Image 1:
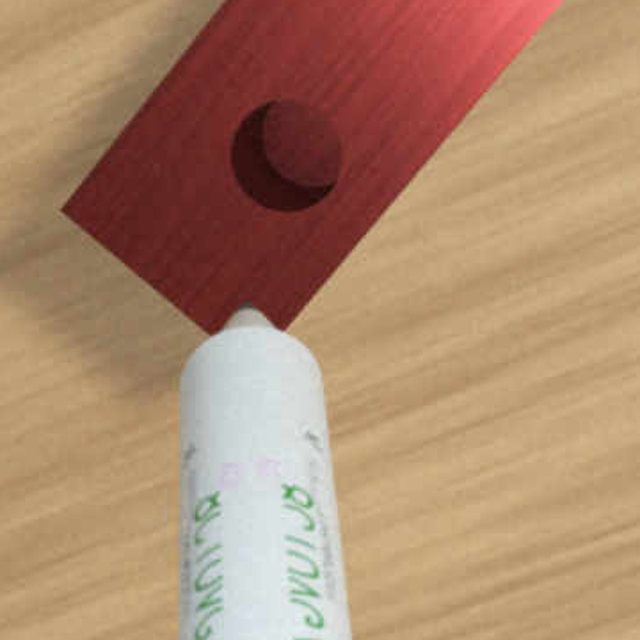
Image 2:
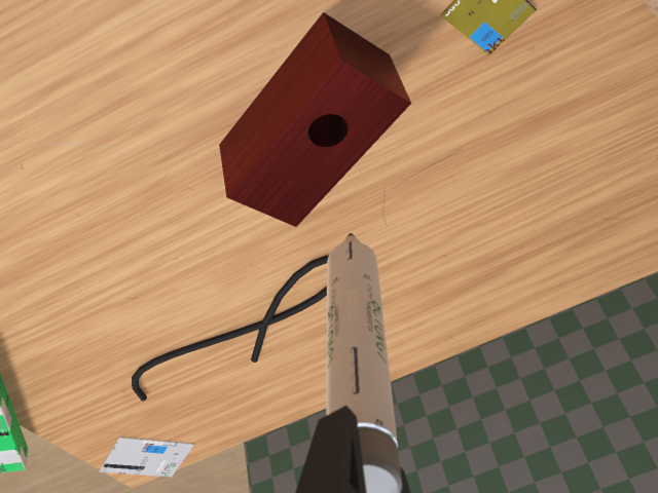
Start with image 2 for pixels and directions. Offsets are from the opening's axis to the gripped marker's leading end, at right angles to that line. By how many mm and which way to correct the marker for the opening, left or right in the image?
3.3 mm right
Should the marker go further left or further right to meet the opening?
right
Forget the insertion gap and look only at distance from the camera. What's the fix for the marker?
Move it away from the camera.
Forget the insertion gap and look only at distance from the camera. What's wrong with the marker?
Too close to the camera.
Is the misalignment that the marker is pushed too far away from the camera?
No
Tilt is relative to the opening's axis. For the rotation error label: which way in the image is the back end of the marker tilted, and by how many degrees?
Left, 6°
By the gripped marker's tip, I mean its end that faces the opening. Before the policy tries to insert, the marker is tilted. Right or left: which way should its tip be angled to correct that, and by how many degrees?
Left, 6 degrees
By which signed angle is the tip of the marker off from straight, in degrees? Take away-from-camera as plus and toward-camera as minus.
+20°
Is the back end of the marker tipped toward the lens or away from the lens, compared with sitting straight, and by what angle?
Toward the lens, 20°
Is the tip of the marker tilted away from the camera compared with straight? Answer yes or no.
yes
